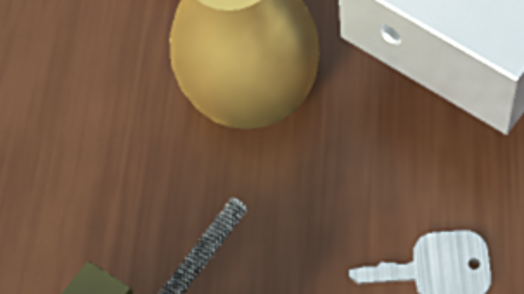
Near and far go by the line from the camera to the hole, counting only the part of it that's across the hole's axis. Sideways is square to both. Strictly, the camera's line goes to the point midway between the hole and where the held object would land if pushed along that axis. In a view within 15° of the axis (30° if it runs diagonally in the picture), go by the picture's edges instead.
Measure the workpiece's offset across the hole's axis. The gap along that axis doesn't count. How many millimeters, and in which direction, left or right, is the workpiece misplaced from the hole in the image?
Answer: 1.4 mm, left

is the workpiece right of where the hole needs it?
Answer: no

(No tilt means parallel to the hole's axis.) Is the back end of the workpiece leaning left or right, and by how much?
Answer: Right, 3°
